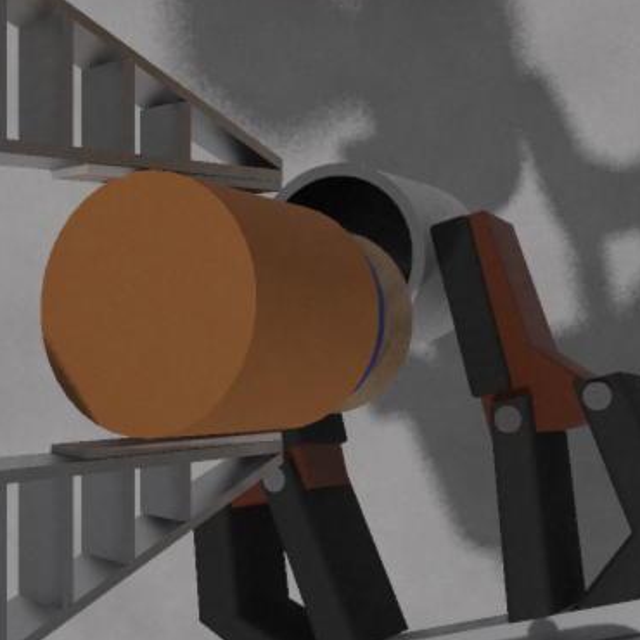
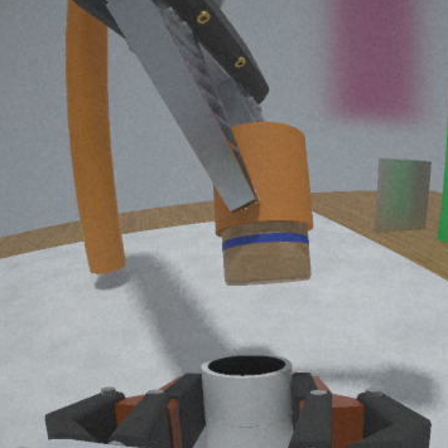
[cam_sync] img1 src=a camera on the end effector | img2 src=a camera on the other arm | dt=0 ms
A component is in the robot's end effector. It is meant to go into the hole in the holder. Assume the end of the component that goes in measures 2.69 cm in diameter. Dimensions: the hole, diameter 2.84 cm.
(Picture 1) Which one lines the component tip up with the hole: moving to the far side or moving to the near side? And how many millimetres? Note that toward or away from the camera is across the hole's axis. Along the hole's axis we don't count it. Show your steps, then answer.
Picture 1: tip at [333, 322], hole at [336, 256]
Picture 2: tip at [268, 282], hole at [246, 364]
Let g be the gap along the axis, d the offset away from picture 1's camera, and s the offset downward in picture 1
s ≈ 10.7 mm
In picture 1 it looks -0.6 mm out along the axis: 0.4 g + 0.91 d - 0.06 s = -0.6
In picture 2 it looks 24.9 mm out along the axis: 0.97 g + 0.11 d - 0.24 s = 24.9
Solving: g = 29.8 mm, d = -13.1 mm
So: far side, 13.1 mm
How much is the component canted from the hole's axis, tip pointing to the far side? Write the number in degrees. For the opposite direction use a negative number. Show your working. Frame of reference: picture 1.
Tip at [333, 322]
30 mm back along its center line: [221, 311]
If it were straight, that would be at [237, 324]
The difference has a component of 16.7 px to the far side
At about 6.99 px/mm, that's 16.7 / 6.99 = 2.4 mm
Its rear end leans asin(2.4 / 30) = 5° that way, so its tip points to the near side
So: -5
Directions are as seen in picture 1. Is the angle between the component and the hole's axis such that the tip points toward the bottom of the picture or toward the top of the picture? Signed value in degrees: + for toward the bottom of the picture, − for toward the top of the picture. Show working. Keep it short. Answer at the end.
Tip at [333, 322]
30 mm back along its center line: [221, 311]
If it were straight, that would be at [237, 324]
The difference has a component of 12.0 px toward the top of the picture
At about 7.95 px/mm, that's 12.0 / 7.95 = 1.5 mm
Its rear end leans asin(1.5 / 30) = 3° that way, so its tip points toward the bottom of the picture
So: 3
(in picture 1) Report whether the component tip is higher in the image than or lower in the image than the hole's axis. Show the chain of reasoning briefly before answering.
Tip at [333, 322], hole at [336, 256]
Gap along the axis ≈ 30.0 mm
Pushed straight in, it lands at [404, 320]
Its miss has a component of 61.5 px toward the bottom of the picture
Scale that way ≈ 5.77 px/mm
Offset = 61.5 / 5.77 = 10.7 mm
So: lower
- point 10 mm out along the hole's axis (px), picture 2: [245, 337]
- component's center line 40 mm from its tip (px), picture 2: [259, 160]
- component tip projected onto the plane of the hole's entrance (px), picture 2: [270, 376]
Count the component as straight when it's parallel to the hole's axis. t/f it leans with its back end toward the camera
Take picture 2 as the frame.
false
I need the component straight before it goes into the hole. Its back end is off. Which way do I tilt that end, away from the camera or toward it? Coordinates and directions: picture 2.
Toward the camera.
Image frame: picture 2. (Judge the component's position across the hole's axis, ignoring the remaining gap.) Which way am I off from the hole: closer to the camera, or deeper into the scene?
Closer to the camera.
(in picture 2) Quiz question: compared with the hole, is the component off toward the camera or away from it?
Toward it
